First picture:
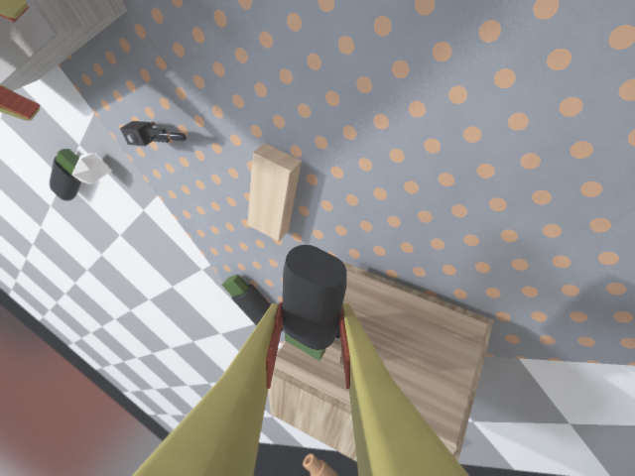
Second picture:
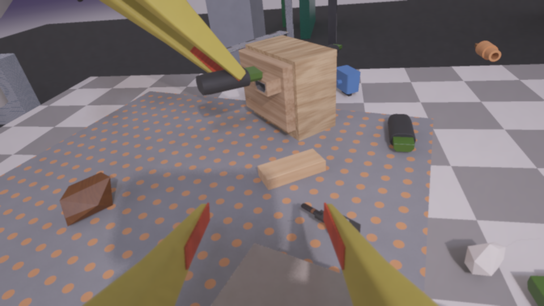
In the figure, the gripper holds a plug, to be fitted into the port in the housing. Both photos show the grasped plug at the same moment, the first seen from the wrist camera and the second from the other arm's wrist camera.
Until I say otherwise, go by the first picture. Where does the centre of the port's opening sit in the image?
(325, 324)
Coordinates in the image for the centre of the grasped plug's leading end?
(306, 343)
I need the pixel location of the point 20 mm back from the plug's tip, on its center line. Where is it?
(310, 316)
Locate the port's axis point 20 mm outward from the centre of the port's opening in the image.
(327, 292)
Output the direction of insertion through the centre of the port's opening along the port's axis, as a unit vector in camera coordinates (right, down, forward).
[-0.02, 0.72, 0.70]
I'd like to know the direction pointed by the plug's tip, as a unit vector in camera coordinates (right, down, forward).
[-0.07, 0.66, 0.75]
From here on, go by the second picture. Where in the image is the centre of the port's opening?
(260, 86)
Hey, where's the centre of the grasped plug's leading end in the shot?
(258, 73)
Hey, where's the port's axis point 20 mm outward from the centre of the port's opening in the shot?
(239, 93)
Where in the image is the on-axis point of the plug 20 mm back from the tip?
(235, 78)
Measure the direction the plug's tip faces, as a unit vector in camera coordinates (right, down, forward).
[0.88, -0.28, 0.38]
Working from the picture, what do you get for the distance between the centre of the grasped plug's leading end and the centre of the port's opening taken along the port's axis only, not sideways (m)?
0.001 m
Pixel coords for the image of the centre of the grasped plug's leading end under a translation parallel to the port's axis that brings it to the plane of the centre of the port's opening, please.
(259, 72)
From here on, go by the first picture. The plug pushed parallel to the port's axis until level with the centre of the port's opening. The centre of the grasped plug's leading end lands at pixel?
(306, 345)
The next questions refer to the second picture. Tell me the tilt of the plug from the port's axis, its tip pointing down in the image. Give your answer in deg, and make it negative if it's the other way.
4
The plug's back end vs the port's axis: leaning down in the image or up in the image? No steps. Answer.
Up
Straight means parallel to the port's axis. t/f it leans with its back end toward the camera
false
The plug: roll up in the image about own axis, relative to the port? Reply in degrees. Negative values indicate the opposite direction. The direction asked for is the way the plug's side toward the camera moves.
-4
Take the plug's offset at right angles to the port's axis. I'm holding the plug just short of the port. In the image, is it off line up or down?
up
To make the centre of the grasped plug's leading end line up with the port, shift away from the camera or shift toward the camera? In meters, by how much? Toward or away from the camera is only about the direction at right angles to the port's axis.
Away, 0.006 m
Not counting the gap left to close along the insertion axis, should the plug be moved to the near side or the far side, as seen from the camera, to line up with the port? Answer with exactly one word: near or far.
far
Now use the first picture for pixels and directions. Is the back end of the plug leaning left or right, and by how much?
Right, 3°
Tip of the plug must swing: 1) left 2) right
2
